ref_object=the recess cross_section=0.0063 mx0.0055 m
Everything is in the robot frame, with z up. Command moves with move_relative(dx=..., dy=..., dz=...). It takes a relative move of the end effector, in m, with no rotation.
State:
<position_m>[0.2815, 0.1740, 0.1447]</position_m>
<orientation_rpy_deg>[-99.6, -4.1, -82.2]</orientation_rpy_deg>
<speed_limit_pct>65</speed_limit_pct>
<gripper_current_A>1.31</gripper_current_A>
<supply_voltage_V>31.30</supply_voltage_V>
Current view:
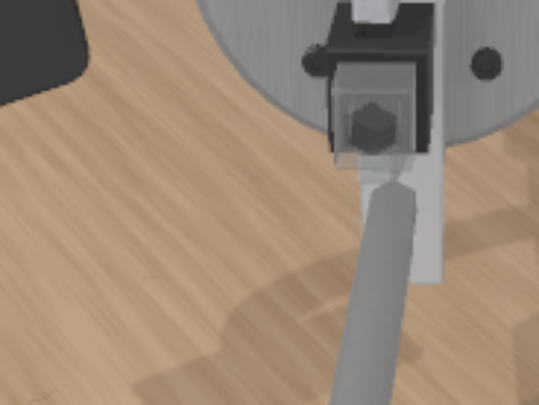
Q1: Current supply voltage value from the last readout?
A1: 31.30 V
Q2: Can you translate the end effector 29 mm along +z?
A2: move_relative(dx=0.0000, dy=0.0000, dz=0.0290)
